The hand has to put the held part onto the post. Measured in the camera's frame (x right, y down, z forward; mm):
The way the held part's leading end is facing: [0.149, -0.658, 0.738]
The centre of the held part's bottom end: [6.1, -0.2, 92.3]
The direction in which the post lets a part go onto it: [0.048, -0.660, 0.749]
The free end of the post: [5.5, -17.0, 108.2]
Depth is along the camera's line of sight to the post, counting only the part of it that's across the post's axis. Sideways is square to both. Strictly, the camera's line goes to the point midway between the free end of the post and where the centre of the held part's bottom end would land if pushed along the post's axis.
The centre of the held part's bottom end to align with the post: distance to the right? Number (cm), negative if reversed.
-0.17

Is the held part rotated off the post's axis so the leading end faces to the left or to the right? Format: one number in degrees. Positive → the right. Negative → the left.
6

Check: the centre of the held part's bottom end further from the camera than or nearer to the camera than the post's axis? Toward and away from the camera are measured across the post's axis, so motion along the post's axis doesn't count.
Further
